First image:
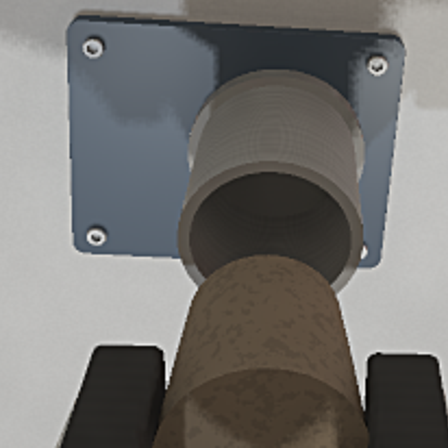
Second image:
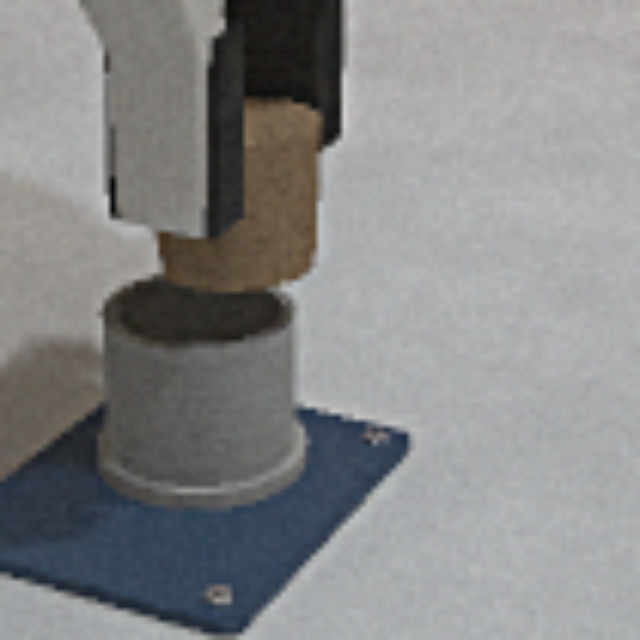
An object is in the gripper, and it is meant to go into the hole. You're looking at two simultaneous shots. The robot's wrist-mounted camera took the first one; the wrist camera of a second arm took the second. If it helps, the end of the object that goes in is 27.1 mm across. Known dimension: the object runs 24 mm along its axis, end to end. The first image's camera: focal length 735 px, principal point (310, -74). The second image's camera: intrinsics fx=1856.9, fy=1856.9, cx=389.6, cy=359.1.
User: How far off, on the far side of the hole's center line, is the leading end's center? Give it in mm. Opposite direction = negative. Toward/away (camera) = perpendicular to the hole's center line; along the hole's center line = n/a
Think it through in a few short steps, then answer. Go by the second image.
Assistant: The second image: leading end at (238, 264), hole at (199, 308)
The first image: leading end at (264, 321), hole at (270, 241)
Let g be the gap along the axis, d the offset away from the second image's camera, and s the offset to the right in the second image
s ≈ 6.5 mm
In the second image it looks 7.1 mm out along the axis: 0.91 g + 0.42 d = 7.1
In the first image it looks 0.0 mm across the axis (right is positive): 0.87 d + 0.49 s = 0.0
Solving: g = 9.5 mm, d = -3.7 mm
Final answer: -3.7
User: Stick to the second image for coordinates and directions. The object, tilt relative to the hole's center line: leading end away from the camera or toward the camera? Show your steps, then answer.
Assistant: If it were straight, the object would be seen about 66° from end-on
It's seen about 70° from end-on
Its back end leans 70 - 66 = 4° away from the camera, so its leading end points toward the camera
Final answer: toward
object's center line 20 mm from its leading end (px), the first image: (262, 432)
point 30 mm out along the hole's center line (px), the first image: (259, 400)
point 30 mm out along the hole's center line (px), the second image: (195, 137)
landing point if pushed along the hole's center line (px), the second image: (239, 317)
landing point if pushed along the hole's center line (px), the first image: (267, 277)
